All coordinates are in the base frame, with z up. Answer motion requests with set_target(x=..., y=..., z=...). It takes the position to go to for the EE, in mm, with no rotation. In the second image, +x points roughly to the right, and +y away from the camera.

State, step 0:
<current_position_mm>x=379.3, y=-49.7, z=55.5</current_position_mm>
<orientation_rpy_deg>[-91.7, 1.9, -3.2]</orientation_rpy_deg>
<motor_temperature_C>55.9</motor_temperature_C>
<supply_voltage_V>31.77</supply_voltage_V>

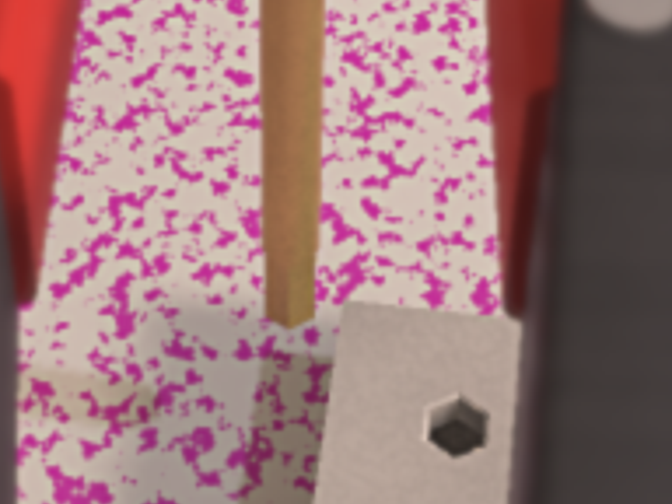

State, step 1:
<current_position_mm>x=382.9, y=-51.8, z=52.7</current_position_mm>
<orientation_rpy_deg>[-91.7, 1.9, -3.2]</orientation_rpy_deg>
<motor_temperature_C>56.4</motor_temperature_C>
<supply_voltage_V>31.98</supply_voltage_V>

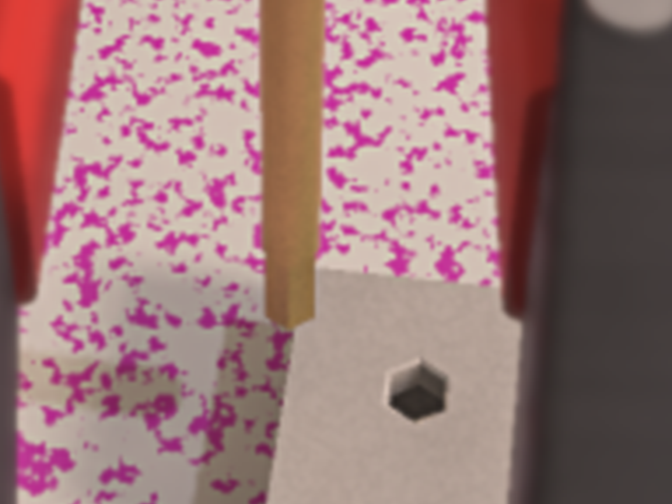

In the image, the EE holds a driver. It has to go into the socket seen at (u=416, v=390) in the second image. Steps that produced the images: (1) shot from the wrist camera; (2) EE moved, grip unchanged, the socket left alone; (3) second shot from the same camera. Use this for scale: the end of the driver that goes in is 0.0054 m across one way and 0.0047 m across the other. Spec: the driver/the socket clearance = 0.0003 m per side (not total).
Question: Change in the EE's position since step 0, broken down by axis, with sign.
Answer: x=3.6, y=-2.1, z=-2.8
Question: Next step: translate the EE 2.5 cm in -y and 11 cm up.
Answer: set_target(x=382.9, y=-76.8, z=162.7)
